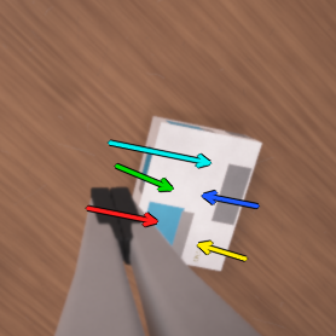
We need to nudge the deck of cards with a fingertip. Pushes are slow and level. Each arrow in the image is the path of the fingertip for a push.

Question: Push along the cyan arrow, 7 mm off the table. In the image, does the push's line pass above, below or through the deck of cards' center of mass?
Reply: Above it

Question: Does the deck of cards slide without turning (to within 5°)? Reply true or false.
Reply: false
